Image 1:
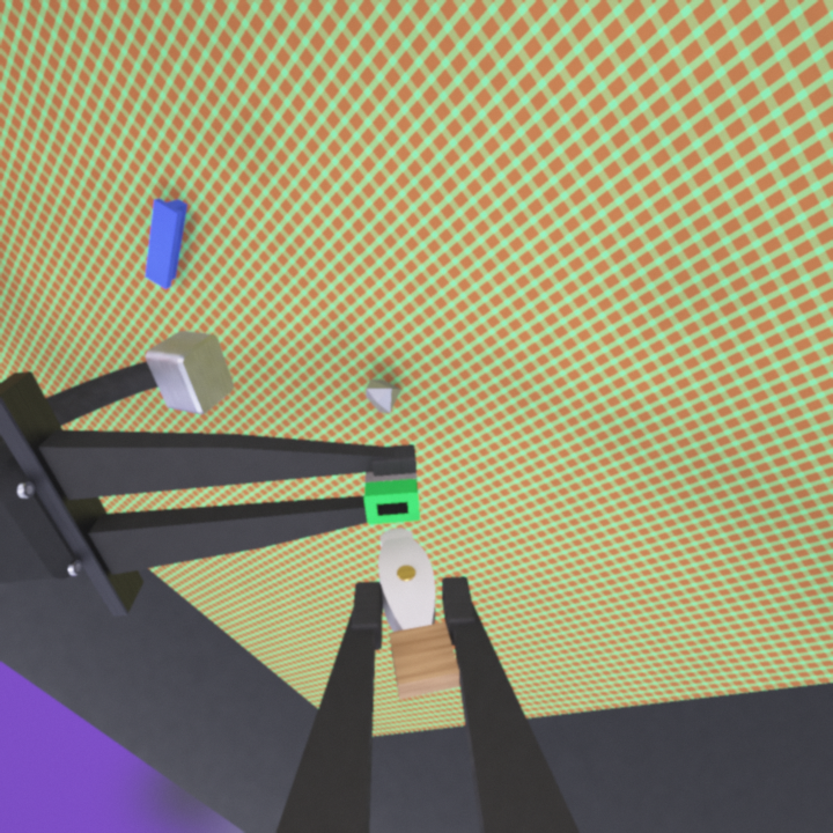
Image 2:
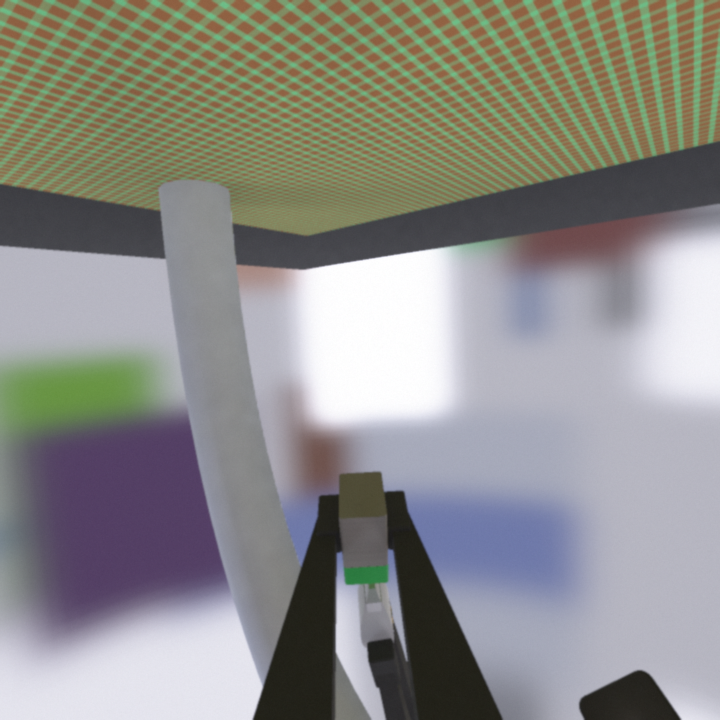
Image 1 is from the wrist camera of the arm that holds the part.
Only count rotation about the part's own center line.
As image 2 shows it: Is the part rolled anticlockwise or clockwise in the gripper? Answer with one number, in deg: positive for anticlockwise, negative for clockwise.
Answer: 0
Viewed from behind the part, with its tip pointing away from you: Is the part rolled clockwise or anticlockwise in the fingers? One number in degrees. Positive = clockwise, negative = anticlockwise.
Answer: 0
